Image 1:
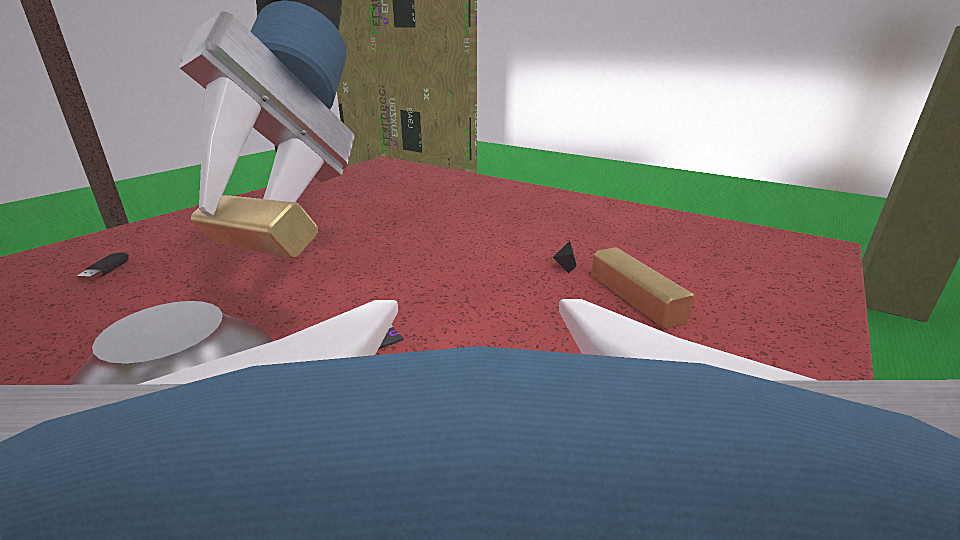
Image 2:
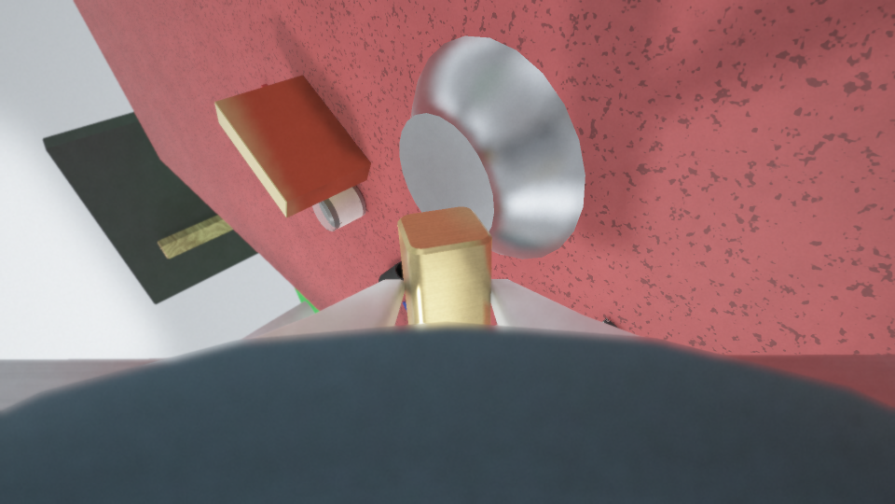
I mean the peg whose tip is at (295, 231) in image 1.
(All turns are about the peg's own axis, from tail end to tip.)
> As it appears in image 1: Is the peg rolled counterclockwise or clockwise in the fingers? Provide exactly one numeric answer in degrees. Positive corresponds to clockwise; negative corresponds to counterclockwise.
+14
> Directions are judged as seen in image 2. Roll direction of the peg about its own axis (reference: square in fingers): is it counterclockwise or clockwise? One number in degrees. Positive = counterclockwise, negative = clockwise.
+14
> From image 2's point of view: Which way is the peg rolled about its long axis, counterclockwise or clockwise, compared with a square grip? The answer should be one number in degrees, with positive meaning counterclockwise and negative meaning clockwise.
+14
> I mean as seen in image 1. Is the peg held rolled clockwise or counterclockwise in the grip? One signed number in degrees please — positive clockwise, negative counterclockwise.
+14
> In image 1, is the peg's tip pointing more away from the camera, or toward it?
toward
